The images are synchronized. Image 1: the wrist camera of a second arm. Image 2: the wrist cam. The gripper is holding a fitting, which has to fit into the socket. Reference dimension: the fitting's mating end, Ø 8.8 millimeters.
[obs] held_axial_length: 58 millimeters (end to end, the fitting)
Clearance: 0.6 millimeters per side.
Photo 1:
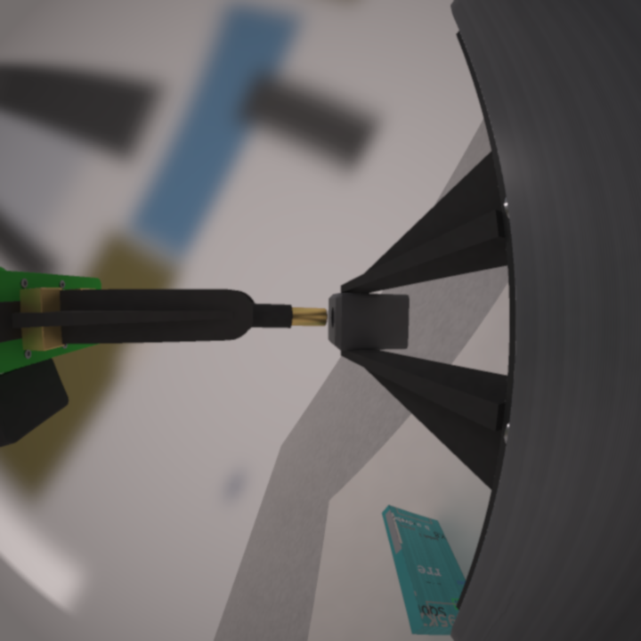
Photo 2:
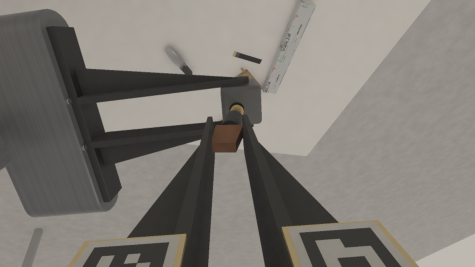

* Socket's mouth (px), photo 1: [332, 317]
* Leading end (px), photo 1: [324, 317]
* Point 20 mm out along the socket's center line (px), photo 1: [290, 317]
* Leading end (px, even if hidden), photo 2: [237, 111]
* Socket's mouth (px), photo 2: [236, 109]
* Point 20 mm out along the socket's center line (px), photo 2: [238, 117]
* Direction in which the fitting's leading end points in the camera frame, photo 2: [0.11, -0.36, 0.93]
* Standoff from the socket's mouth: 3.7 mm
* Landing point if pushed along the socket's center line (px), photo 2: [236, 109]
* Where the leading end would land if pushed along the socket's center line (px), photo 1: [332, 317]

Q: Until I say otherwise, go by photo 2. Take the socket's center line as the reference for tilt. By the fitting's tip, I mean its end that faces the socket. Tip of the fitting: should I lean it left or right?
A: Left.

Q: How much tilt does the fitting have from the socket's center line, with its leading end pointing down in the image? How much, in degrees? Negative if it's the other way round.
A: -2
